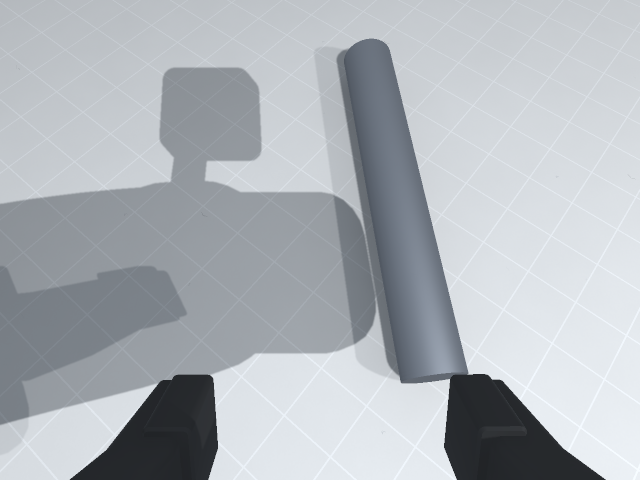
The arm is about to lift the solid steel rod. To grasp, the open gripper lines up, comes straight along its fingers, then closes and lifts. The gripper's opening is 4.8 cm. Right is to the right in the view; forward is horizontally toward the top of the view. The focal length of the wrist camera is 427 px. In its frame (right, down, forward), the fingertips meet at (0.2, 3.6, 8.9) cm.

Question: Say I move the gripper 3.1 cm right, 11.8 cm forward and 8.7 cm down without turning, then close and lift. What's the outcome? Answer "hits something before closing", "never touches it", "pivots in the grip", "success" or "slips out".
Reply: success

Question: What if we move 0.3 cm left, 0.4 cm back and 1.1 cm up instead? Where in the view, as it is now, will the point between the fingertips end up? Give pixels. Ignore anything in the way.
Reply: (315, 431)

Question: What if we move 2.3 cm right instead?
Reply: (439, 412)
